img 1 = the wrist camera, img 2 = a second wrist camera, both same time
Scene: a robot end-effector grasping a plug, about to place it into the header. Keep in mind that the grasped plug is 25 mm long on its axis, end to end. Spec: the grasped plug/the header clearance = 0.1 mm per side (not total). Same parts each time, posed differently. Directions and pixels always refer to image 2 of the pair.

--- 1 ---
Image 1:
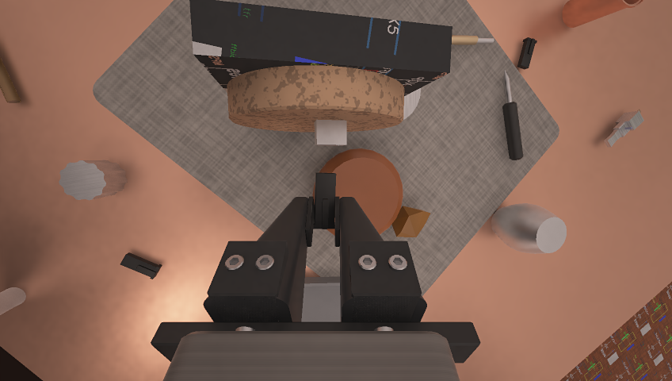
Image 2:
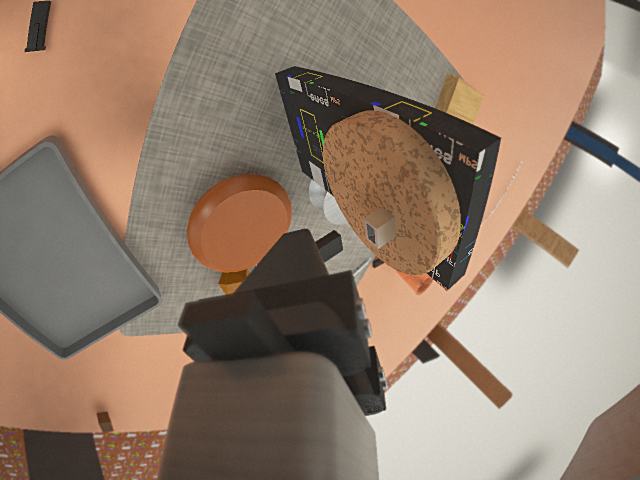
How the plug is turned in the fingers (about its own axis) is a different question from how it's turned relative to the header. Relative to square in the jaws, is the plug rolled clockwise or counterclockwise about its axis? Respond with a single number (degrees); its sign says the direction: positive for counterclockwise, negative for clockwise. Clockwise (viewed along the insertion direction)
-9

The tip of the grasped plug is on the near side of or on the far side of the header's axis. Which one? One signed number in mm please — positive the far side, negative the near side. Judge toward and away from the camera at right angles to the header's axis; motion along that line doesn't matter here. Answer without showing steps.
2.4

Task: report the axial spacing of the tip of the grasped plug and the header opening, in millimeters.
12.0 mm

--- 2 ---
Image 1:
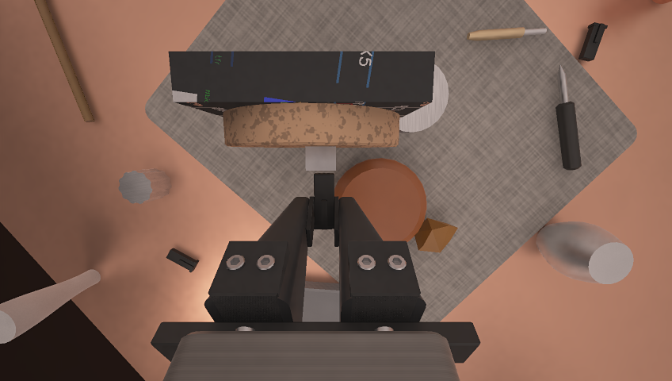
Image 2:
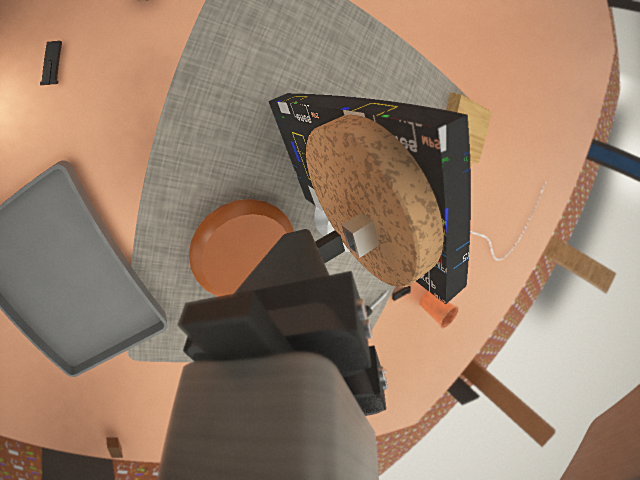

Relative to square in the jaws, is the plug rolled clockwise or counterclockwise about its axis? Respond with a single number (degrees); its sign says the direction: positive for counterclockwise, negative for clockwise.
-2

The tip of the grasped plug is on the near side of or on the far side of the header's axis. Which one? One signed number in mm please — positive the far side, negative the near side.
4.1

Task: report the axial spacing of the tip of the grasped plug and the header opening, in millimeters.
2.0 mm

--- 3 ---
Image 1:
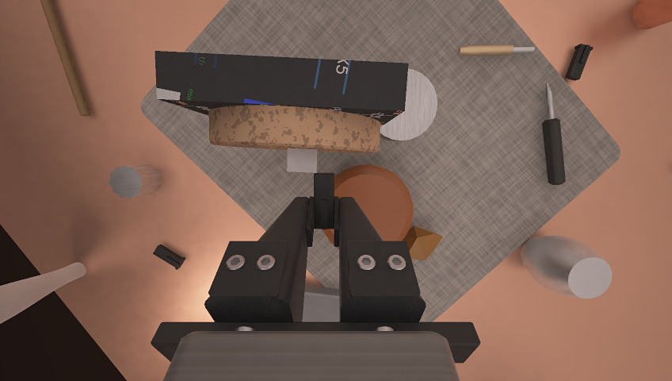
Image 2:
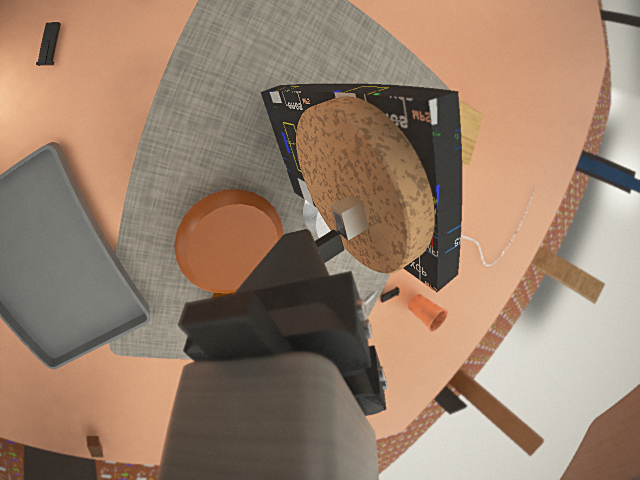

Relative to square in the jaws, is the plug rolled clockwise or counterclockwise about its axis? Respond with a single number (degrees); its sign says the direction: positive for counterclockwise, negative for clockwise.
0

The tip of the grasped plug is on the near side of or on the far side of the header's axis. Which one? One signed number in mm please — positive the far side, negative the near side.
7.8

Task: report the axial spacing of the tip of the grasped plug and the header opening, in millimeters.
0.3 mm
